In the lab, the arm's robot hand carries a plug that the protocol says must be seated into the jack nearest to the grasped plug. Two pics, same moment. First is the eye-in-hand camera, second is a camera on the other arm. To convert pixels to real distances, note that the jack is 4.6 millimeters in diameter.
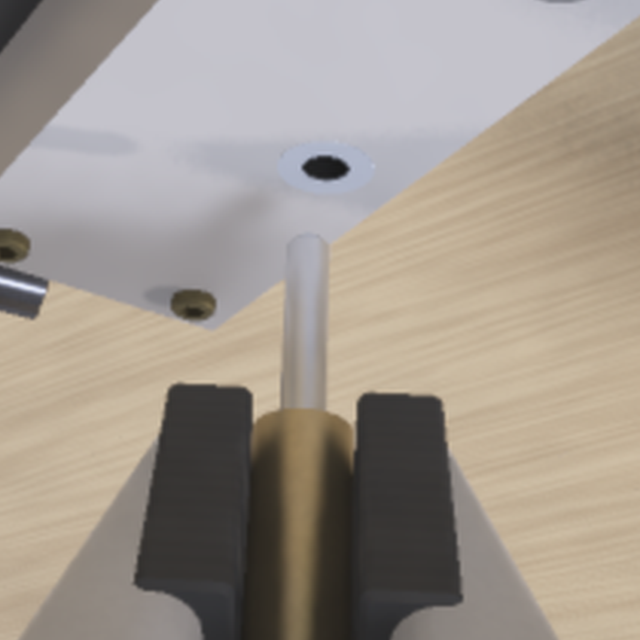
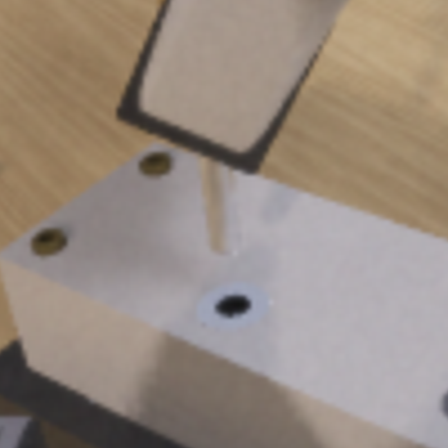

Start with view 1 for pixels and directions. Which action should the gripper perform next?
Shift the plug 1 mm right. Then push it straight in.

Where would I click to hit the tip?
(308, 241)

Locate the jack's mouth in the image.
(325, 168)

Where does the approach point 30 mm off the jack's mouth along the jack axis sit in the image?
(315, 481)

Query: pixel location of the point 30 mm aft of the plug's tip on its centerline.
(298, 578)

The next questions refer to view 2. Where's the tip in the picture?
(226, 248)

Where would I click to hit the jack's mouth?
(233, 305)

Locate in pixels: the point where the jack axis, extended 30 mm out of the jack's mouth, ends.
(199, 95)

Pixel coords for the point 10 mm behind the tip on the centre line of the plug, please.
(217, 179)

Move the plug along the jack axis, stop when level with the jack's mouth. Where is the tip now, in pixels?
(234, 299)

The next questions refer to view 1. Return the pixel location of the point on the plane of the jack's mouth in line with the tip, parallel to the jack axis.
(311, 167)
